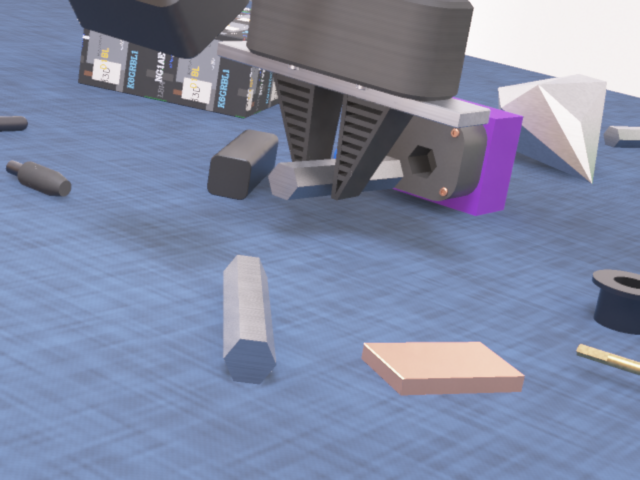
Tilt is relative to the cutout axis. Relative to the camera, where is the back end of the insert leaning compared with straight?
Toward the camera
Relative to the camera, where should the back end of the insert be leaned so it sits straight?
Away from the camera
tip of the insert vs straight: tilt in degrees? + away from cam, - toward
+2°
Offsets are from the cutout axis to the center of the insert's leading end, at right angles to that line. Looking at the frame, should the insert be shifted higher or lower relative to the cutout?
Higher
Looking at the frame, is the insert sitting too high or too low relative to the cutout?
Too low
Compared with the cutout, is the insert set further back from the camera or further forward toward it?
Further forward
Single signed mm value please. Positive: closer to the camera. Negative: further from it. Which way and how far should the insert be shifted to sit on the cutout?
-2
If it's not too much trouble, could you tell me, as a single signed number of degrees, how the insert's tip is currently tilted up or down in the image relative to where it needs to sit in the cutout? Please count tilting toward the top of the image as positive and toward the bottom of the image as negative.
-2°
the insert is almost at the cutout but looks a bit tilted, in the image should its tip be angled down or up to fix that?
its tip should be angled up.
